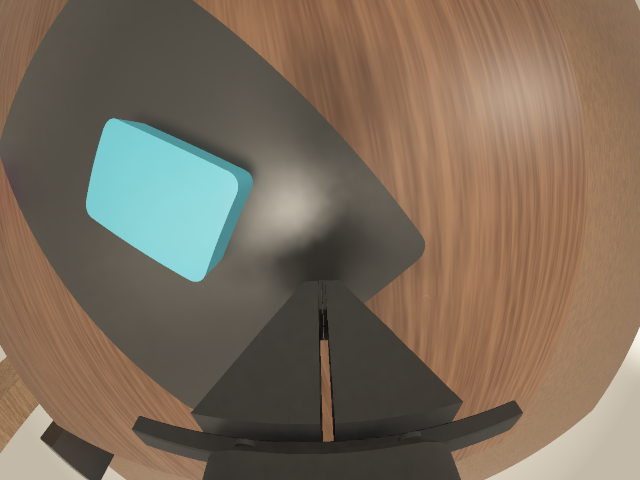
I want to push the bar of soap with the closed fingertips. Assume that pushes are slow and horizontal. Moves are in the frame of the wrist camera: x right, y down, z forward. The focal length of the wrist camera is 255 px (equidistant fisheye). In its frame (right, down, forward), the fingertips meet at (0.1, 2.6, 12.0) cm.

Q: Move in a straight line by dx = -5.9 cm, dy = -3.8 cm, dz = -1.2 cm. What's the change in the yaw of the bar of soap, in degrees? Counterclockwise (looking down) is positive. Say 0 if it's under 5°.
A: 0

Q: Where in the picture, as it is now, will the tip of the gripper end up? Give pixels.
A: (195, 214)

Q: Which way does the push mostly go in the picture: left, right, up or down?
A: left

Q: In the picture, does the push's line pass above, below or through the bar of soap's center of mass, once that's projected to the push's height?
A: Through it

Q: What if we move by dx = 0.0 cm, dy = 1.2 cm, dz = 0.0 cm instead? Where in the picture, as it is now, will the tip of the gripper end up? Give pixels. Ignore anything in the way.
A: (322, 318)

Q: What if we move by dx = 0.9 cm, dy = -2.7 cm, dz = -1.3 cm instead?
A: (344, 237)

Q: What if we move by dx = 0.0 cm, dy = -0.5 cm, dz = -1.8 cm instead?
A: (322, 291)

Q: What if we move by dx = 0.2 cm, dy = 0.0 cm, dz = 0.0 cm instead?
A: (326, 294)
